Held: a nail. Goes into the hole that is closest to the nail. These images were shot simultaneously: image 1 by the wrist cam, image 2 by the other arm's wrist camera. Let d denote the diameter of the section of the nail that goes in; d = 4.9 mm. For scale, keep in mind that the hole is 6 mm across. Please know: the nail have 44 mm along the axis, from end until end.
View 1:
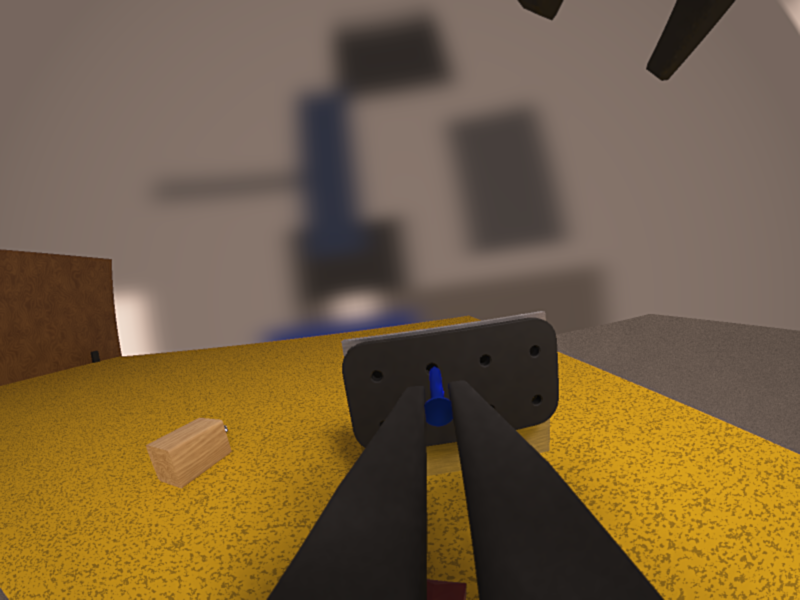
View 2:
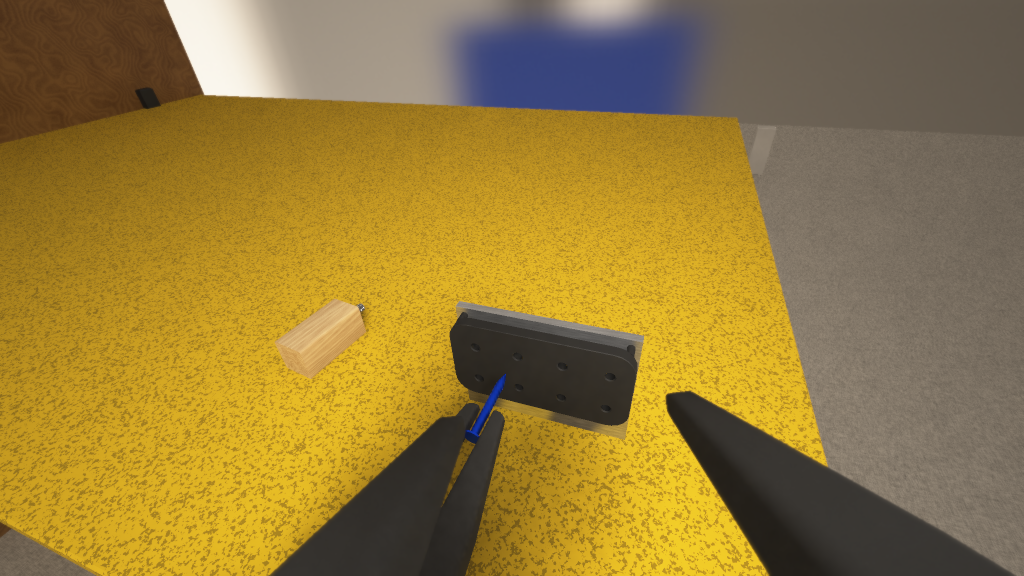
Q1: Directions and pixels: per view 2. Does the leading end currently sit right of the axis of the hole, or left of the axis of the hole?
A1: left
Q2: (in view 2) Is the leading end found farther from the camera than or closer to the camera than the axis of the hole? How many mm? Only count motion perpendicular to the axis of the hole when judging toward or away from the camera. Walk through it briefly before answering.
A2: View 2: leading end at (505, 374), hole at (517, 356)
View 1: leading end at (434, 367), hole at (431, 369)
Let g be the gap along the axis, d the offset away from view 2's camera, and s the offset to the right in view 2
s ≈ -2.1 mm
In view 2 it looks 12.2 mm out along the axis: 0.75 g + 0.66 d = 12.2
In view 1 it looks -0.5 mm out along the axis: 0.26 g + 0.82 d + 0.5 s = -0.5
Solving: g = 21.7 mm, d = -6.2 mm
Answer: 6.2 mm closer
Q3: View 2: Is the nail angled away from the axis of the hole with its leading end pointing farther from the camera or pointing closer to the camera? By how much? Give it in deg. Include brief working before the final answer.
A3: Leading end at (505, 374)
30 mm back along its center line: (483, 415)
If it were straight, that would be at (486, 413)
The difference has a component of 3.7 px farther from the camera
At about 1.04 px/mm, that's 3.7 / 1.04 = 3.6 mm
Its rear end leans asin(3.6 / 30) = 7° that way, so its leading end points closer to the camera
Answer: 7° closer
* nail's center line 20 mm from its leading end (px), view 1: (436, 384)
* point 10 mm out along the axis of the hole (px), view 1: (433, 374)
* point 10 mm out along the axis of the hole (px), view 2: (512, 367)
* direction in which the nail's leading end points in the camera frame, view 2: [0.39, -0.63, 0.67]
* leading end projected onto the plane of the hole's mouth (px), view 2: (517, 349)
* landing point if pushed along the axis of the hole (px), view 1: (430, 357)
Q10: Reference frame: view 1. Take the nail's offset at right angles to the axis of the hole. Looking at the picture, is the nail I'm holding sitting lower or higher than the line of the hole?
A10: higher
